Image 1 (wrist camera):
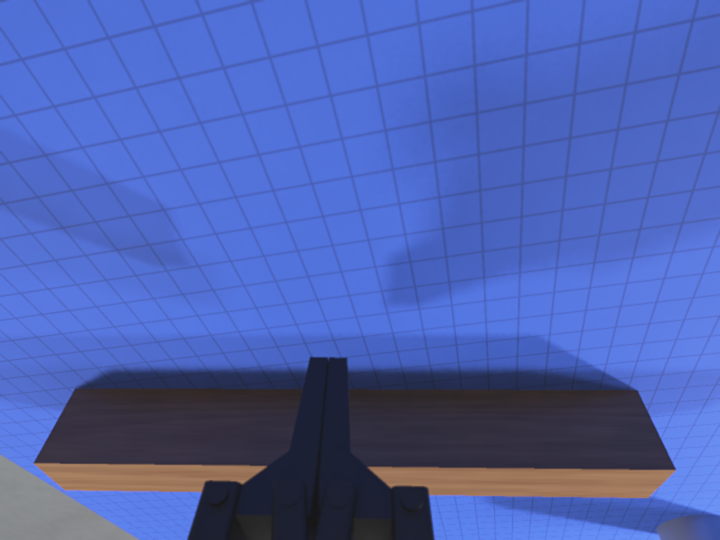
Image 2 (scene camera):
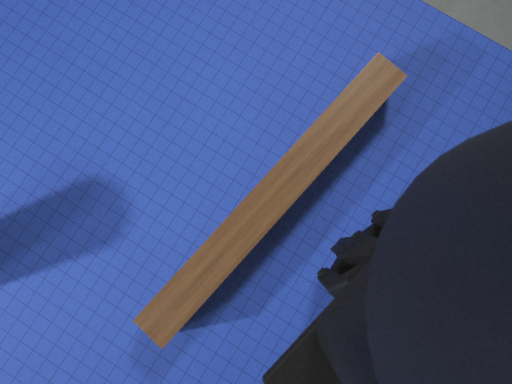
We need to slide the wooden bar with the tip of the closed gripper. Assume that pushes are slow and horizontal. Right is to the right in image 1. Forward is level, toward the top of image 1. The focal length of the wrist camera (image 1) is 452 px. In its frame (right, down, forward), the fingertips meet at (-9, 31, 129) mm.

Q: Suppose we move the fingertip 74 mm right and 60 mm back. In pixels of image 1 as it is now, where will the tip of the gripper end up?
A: (536, 474)

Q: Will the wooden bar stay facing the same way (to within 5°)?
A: No.
